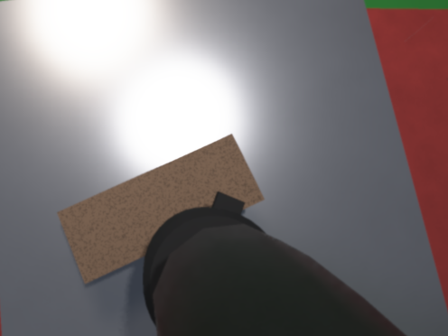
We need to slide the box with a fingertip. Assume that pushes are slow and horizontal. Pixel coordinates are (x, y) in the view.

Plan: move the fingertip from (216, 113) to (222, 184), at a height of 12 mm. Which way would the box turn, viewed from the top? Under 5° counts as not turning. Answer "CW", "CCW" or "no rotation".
CW
